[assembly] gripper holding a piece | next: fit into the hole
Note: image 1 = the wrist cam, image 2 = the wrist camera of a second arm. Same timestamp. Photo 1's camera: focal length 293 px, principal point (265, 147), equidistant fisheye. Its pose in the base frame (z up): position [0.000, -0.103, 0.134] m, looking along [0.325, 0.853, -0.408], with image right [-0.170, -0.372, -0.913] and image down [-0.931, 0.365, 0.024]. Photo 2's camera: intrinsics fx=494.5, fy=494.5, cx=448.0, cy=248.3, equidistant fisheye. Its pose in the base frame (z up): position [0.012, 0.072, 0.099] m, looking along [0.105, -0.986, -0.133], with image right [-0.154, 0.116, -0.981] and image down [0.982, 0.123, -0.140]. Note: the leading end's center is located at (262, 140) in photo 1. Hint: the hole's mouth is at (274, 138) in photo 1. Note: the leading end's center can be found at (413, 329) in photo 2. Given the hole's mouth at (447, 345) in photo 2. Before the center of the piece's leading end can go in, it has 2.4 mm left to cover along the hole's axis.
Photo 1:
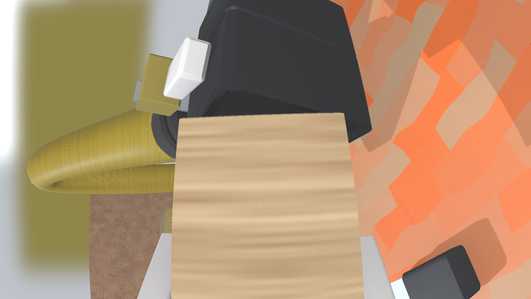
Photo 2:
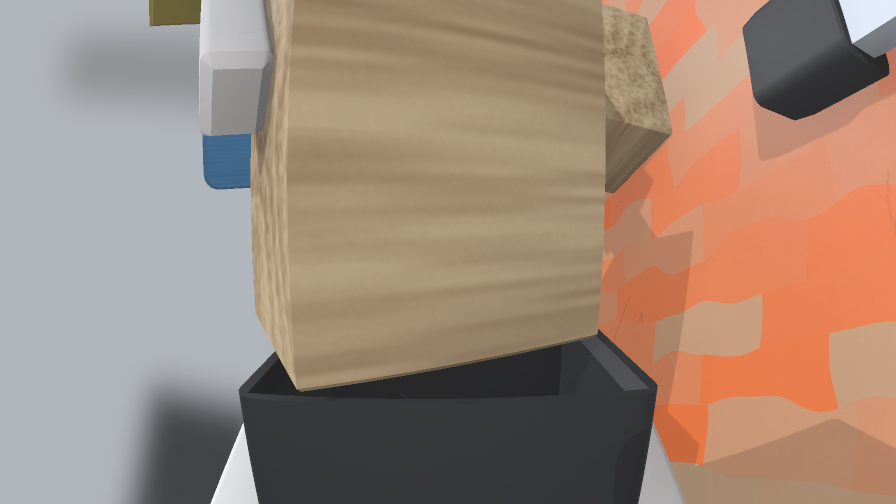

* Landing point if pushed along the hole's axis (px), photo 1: (262, 134)
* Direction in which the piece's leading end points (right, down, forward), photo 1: [-0.03, -0.92, 0.38]
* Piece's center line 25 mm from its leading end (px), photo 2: (413, 187)

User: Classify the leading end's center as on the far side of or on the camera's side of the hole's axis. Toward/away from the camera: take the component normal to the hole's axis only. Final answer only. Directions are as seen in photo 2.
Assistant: Far side
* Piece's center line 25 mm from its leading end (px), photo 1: (264, 208)
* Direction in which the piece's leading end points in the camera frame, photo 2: [-0.01, 0.99, 0.12]

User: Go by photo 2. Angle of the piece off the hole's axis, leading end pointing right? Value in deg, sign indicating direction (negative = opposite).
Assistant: -1
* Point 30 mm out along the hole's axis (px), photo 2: (446, 171)
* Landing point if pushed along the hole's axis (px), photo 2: (413, 342)

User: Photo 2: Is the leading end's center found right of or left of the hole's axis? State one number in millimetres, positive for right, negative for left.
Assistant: -5.9

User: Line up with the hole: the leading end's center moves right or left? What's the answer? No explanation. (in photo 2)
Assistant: Right
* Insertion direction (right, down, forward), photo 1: [-0.02, -0.92, 0.39]
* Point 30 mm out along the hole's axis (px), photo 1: (277, 218)

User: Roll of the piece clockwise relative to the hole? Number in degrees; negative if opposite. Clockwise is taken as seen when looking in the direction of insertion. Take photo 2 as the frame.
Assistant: -28
